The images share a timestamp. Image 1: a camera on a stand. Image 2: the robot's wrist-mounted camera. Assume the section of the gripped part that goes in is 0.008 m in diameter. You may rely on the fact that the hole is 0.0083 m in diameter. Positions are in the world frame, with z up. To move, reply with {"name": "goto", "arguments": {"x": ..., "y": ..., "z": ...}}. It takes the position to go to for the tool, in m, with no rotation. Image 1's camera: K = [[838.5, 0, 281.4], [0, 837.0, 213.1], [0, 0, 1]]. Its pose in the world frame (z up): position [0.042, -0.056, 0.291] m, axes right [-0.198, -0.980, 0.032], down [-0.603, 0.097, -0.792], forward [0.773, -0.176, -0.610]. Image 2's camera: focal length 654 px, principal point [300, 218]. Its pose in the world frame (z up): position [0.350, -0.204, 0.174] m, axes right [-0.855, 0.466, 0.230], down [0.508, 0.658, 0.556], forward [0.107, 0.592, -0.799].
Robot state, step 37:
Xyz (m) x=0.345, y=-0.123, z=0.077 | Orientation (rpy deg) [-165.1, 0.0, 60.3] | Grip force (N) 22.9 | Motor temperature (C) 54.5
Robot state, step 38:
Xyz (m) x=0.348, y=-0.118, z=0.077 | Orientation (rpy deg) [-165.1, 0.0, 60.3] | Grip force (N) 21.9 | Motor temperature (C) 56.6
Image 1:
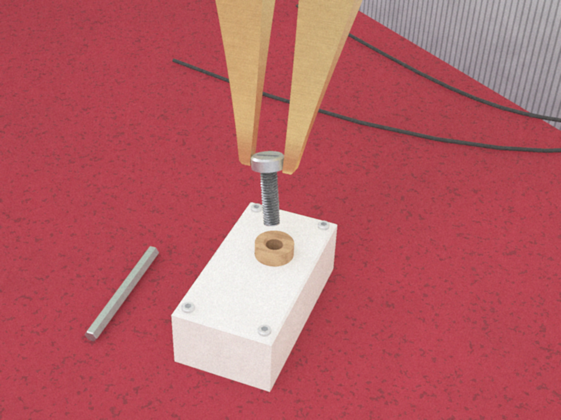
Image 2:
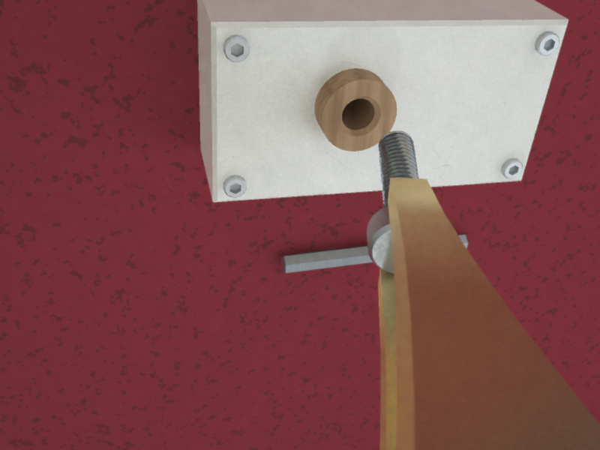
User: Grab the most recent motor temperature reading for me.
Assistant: 56.6 C
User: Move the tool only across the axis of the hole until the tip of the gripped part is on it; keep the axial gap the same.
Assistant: {"name": "goto", "arguments": {"x": 0.351, "y": -0.120, "z": 0.077}}
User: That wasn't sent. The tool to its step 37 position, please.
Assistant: {"name": "goto", "arguments": {"x": 0.345, "y": -0.123, "z": 0.077}}
